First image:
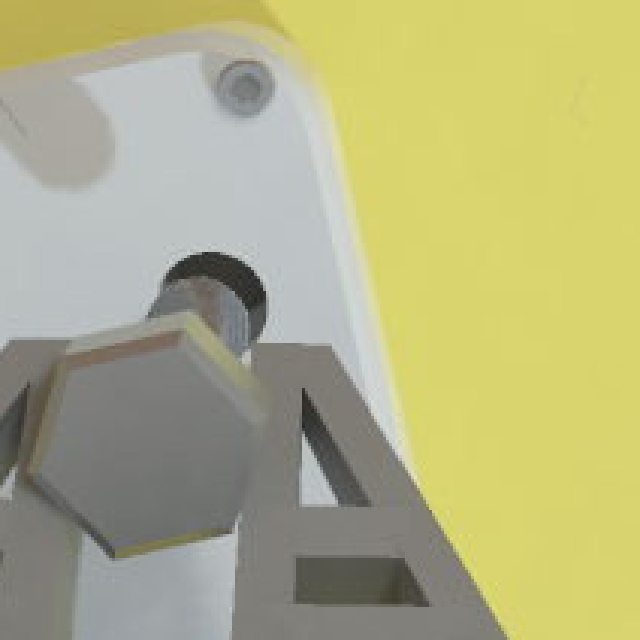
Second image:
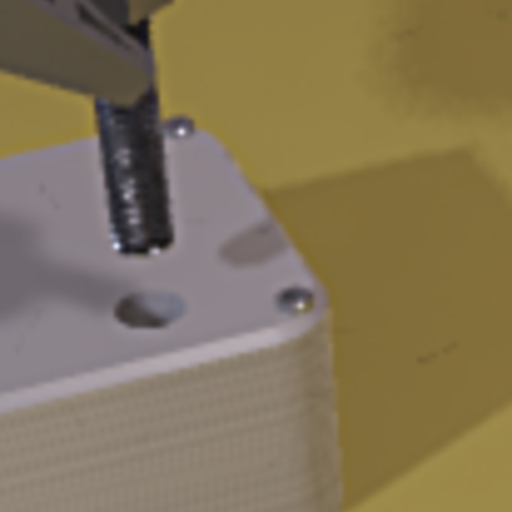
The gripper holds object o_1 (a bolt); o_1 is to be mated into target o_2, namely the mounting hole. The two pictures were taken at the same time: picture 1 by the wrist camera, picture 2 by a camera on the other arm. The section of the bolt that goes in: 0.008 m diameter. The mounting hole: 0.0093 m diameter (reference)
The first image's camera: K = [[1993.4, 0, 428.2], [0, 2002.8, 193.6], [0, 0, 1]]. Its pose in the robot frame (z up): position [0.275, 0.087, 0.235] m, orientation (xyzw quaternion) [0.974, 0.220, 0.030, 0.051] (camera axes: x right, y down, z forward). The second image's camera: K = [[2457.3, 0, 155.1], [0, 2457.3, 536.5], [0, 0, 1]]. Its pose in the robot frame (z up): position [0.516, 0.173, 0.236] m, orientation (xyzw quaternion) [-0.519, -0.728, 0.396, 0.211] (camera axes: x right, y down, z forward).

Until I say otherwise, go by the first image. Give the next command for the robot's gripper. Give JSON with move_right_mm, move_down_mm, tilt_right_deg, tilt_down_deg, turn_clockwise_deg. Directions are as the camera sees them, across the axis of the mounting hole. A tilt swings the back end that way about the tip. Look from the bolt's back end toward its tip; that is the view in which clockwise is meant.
{"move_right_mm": 0.3, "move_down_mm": 0.2, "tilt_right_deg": 0, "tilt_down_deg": 0, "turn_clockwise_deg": 0}
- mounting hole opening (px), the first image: (211, 307)
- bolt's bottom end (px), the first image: (198, 326)
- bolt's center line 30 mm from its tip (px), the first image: (162, 412)
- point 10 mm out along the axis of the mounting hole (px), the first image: (201, 329)
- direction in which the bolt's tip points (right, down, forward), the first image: [-0.04, -0.11, 0.99]
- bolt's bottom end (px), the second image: (143, 243)
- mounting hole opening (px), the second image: (150, 309)
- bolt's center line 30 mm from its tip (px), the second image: (116, 22)
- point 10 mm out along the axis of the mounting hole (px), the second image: (142, 240)
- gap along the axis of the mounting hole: 9 mm
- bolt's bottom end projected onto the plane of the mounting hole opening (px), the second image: (151, 307)
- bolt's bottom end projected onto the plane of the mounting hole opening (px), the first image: (207, 305)
